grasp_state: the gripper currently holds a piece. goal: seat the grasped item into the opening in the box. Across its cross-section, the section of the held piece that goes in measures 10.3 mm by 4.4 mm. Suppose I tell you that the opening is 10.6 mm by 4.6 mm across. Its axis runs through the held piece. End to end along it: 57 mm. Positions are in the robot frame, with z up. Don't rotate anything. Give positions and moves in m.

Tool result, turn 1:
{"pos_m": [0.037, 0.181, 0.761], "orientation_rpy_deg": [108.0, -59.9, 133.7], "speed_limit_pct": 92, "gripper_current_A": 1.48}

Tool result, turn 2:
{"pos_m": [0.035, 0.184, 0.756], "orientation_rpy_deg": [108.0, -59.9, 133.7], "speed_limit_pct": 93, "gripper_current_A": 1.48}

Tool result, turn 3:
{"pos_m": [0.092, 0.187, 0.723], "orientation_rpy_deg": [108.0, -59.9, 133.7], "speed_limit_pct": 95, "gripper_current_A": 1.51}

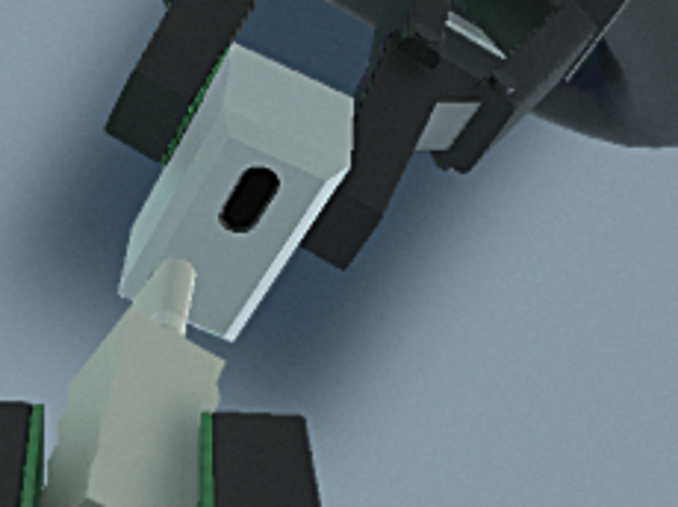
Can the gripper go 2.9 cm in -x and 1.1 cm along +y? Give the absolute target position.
[0.063, 0.198, 0.723]

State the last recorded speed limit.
95%
